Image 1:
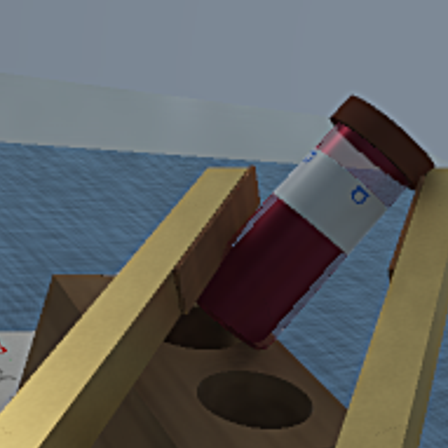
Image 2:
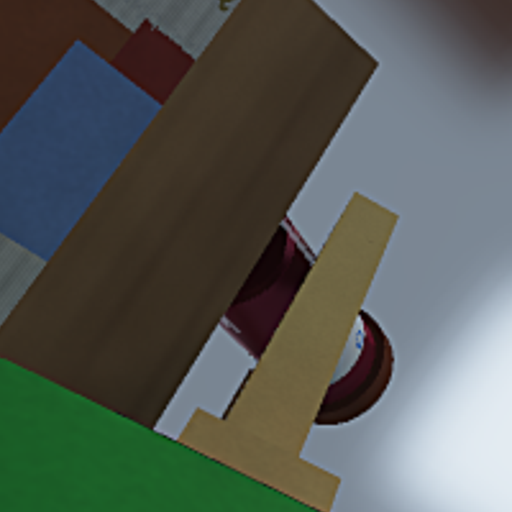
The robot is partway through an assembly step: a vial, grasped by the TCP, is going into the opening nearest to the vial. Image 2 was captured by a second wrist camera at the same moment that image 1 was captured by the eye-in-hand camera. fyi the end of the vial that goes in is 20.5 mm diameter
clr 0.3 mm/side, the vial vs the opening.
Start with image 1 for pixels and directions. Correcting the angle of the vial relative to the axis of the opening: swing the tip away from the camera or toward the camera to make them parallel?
away

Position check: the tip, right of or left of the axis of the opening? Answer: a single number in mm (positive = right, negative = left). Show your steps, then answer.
Tip at [223, 321], opening at [191, 325]
Gap along the axis ≈ 4.8 mm
Pushed straight in, it lands at [216, 343]
Its miss has a component of 29.4 px right
Scale that way ≈ 5.15 px/mm
Offset = 29.4 / 5.15 = 5.7 mm
Answer: 5.7

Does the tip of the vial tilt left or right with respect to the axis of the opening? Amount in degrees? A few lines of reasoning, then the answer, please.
Tip at [223, 321]
50 mm back along its center line: [389, 136]
If it were straight, that would be at [297, 86]
The difference has a component of 106.6 px right
At about 4.89 px/mm, that's 106.6 / 4.89 = 21.8 mm
Its tail end leans asin(21.8 / 50) = 26° that way, so its tip points left
Answer: 26 degrees left

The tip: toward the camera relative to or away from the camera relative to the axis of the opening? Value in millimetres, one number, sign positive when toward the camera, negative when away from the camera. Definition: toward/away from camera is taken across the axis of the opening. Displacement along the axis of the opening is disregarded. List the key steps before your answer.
Image 1: tip at [223, 321], opening at [191, 325]
Image 2: tip at [234, 249], opening at [242, 193]
Let g be the gap along the axis, d the offset away from image 1's camera, and s the offset to the right in image 1
s ≈ 5.7 mm
In image 1 it looks 2.0 mm out along the axis: 0.92 g + 0.4 d - 0.01 s = 2.0
In image 2 it looks 4.9 mm out along the axis: 0.94 g - 0.26 d - 0.21 s = 4.9
Solving: g = 4.8 mm, d = -6.0 mm
Answer: 6.0
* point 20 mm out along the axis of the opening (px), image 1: [220, 235]
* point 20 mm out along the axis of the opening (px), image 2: [328, 259]
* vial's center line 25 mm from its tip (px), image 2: [290, 315]
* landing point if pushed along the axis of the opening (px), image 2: [211, 233]
